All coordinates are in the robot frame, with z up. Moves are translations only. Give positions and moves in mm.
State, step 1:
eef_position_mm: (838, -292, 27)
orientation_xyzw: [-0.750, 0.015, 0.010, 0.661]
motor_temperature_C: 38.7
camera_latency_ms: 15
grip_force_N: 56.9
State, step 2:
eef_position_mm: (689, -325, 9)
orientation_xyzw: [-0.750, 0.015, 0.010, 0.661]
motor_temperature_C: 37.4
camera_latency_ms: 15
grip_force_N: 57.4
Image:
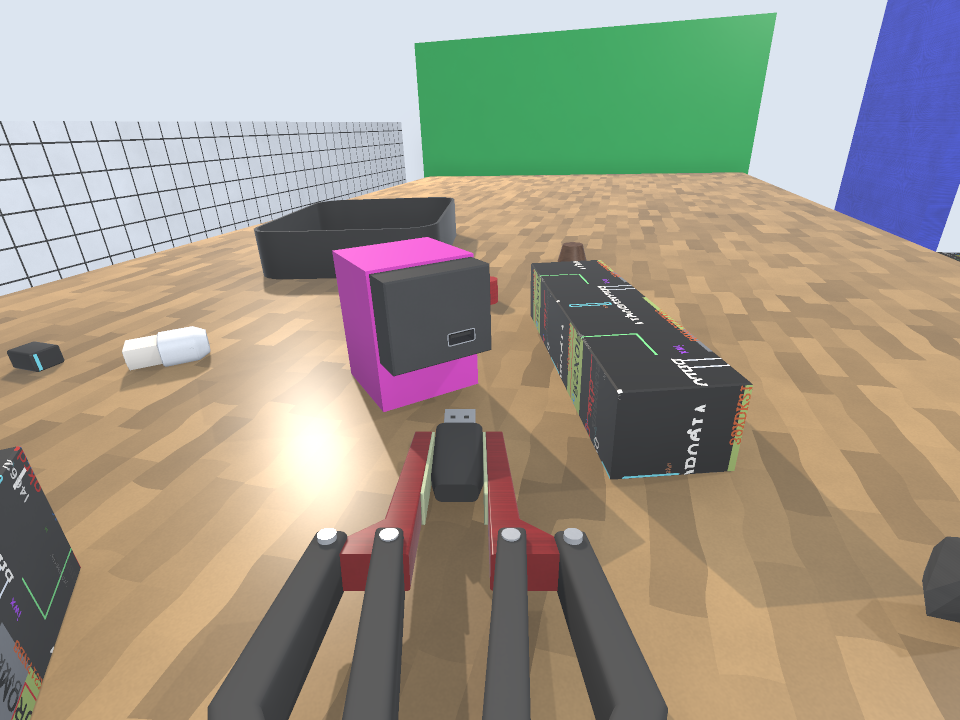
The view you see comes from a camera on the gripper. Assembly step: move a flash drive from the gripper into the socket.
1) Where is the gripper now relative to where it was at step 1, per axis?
(-149, -33, -18)
